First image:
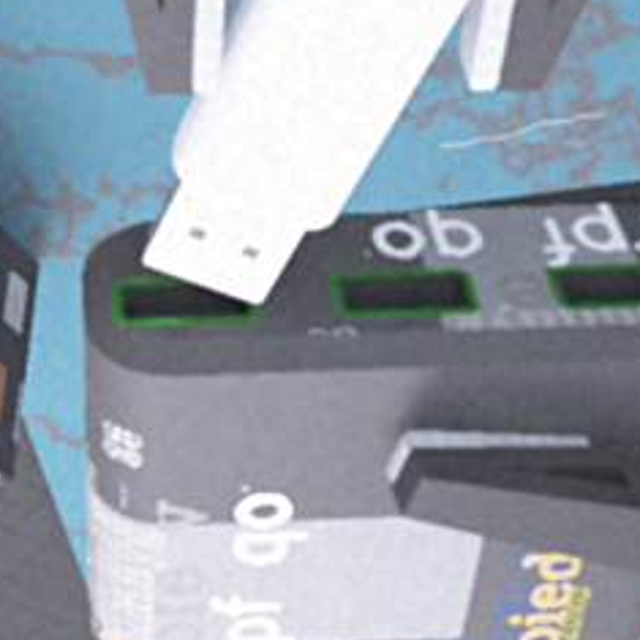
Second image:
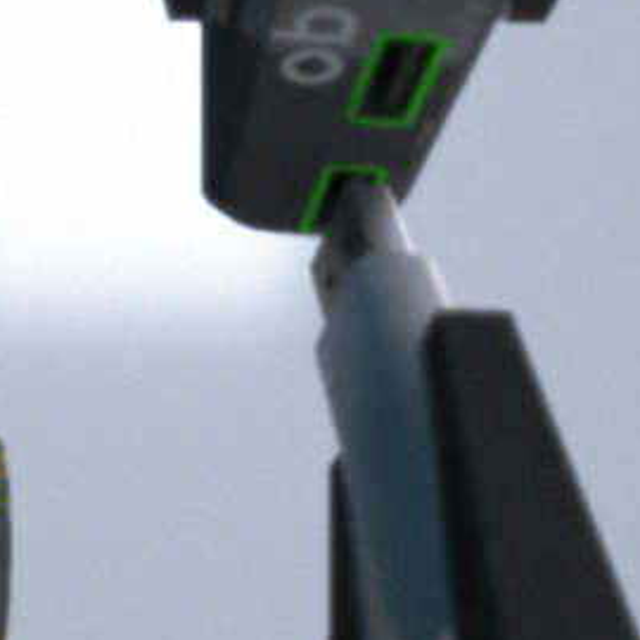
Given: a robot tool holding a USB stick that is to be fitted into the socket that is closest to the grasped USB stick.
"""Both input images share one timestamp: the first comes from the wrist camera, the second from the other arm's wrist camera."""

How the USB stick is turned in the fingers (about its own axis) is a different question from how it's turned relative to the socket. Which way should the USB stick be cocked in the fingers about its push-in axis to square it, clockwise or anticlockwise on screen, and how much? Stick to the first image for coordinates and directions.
anticlockwise, 9°
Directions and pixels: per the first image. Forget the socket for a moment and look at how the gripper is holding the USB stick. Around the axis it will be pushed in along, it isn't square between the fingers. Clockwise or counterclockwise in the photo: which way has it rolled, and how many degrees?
clockwise, 9 degrees
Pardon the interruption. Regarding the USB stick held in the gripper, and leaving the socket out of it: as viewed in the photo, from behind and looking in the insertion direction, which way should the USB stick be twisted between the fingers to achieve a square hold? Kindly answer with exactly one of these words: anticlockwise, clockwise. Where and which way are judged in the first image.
anticlockwise
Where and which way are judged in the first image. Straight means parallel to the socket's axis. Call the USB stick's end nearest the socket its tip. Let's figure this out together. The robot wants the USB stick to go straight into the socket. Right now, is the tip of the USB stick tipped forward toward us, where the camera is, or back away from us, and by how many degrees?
Back away from us, 2 degrees.
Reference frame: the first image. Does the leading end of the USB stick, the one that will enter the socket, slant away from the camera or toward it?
away
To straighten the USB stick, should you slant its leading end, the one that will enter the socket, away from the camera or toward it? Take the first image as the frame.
toward
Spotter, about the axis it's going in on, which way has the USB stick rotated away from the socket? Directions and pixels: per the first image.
Clockwise
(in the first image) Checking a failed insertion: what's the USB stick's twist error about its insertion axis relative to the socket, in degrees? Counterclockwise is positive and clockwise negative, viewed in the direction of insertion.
-10°
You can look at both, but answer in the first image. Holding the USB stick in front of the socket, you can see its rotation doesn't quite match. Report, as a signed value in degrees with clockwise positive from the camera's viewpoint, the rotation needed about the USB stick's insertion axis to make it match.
-10 degrees
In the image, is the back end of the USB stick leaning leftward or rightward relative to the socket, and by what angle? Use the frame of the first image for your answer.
Rightward, 20°
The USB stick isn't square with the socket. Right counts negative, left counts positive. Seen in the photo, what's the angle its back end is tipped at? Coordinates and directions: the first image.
-20°
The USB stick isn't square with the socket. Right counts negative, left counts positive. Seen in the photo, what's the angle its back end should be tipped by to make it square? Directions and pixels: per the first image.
20°
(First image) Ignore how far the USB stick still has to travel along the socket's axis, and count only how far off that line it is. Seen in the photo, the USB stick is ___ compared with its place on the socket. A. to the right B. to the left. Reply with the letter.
A
